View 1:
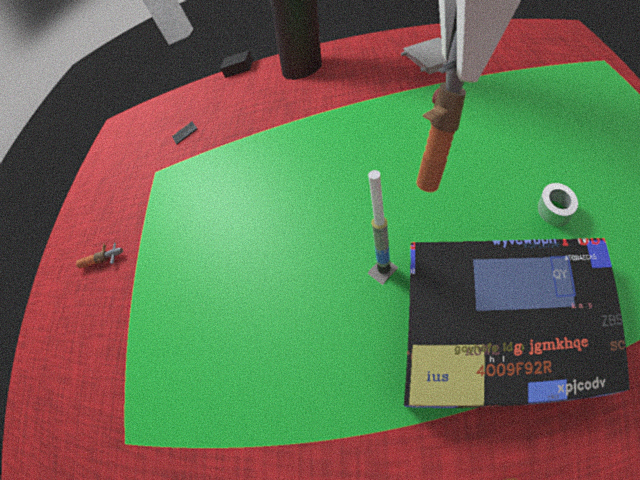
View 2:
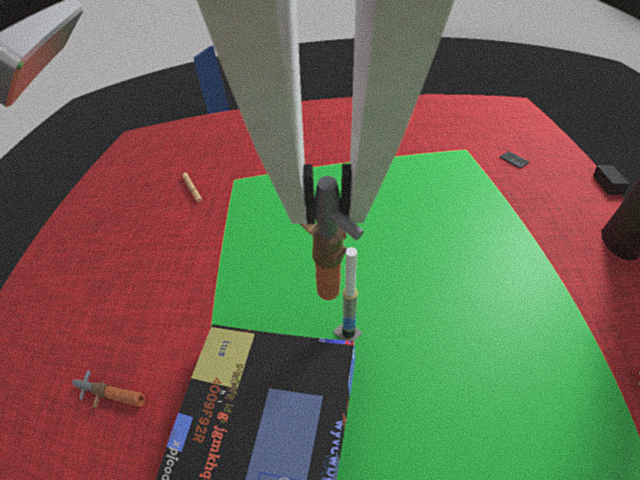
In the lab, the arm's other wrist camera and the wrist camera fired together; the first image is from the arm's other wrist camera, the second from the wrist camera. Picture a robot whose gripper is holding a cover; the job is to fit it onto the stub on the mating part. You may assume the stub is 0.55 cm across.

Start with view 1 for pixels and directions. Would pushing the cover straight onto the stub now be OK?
Not yet. Swing the cover's rear end 10° left and 3° to the near side, pivoting on its leading end. Move the cover 23.9 mm left and 8.1 mm to the far side. Then slide it straight on.
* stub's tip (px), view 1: (374, 174)
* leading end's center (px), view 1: (427, 184)
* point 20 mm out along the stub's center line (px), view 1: (370, 141)
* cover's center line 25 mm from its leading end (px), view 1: (440, 139)
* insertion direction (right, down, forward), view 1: [0.18, 0.57, 0.80]
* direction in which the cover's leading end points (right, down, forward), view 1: [0.00, 0.60, 0.80]
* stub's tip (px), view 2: (351, 251)
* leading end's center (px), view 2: (328, 290)
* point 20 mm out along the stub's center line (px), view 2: (352, 222)
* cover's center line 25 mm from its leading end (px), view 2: (328, 264)
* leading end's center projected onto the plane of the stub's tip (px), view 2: (328, 291)
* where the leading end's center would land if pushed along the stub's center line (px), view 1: (427, 186)
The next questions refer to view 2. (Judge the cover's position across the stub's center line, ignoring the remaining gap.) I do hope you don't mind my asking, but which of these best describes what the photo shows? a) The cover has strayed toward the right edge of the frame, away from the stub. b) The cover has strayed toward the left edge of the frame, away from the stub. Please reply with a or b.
b
